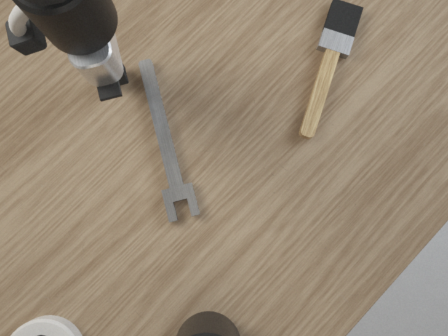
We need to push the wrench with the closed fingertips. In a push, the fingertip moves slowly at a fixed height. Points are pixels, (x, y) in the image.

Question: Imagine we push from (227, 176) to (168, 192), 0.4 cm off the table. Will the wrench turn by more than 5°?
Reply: Yes.
